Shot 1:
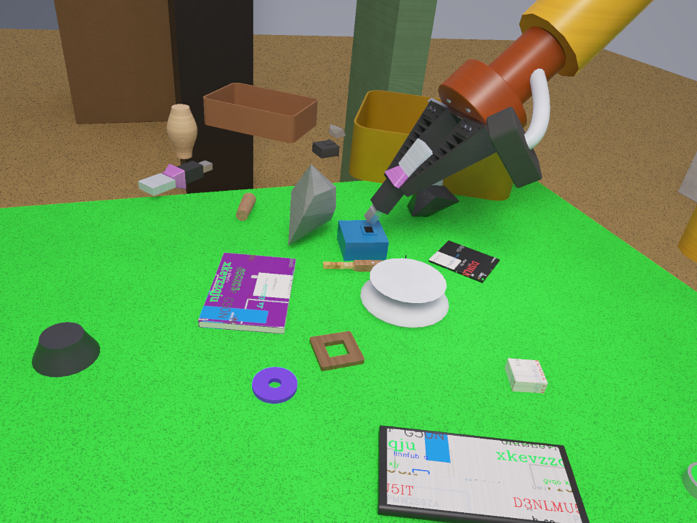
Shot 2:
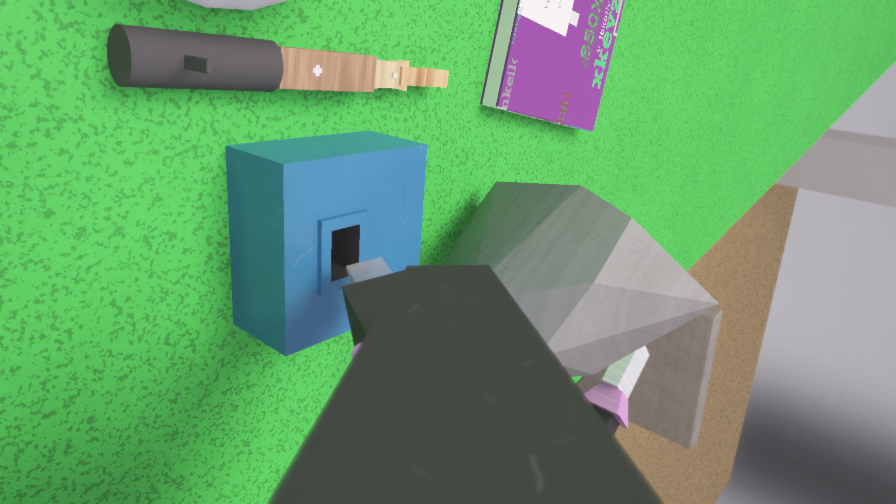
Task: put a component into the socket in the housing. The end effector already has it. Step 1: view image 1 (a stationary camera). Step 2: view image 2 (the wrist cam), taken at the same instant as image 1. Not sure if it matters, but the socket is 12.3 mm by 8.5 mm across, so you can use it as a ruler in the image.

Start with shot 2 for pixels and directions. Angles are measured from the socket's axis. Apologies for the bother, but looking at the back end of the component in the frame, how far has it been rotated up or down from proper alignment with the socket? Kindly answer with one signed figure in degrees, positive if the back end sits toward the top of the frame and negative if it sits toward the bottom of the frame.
-13°

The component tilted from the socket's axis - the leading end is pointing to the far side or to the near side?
far side

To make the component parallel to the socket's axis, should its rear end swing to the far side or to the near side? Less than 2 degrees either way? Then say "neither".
far side

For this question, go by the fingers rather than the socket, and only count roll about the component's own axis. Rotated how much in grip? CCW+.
+4°

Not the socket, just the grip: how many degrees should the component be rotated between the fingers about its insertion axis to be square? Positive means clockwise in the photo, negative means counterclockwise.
4°

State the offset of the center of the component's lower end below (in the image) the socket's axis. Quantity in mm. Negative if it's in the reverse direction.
+5

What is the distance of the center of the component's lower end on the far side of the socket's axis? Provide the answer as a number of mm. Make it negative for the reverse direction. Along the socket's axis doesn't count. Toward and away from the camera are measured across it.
+3

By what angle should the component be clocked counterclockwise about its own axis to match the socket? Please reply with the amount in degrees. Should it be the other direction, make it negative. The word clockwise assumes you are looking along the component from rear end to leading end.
-11

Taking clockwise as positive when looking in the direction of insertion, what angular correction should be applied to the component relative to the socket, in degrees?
11°
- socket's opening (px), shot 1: (368, 229)
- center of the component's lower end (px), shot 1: (368, 220)
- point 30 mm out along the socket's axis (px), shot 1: (372, 203)
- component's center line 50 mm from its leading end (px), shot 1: (398, 181)
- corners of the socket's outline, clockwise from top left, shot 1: (363, 226), (371, 226), (374, 232), (365, 232)
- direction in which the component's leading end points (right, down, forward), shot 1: [-0.57, 0.71, 0.40]
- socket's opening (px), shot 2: (345, 252)
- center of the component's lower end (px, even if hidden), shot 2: (367, 284)
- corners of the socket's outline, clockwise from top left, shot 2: (331, 231), (360, 224), (358, 273), (330, 282)
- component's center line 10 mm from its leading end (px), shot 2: (378, 301)
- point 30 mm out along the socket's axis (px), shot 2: (444, 294)
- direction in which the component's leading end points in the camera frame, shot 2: [-0.34, -0.32, 0.88]
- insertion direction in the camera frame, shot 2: [-0.76, -0.28, 0.59]
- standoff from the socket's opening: 8 mm
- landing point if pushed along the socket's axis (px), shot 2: (344, 274)
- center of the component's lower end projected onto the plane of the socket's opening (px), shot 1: (367, 227)
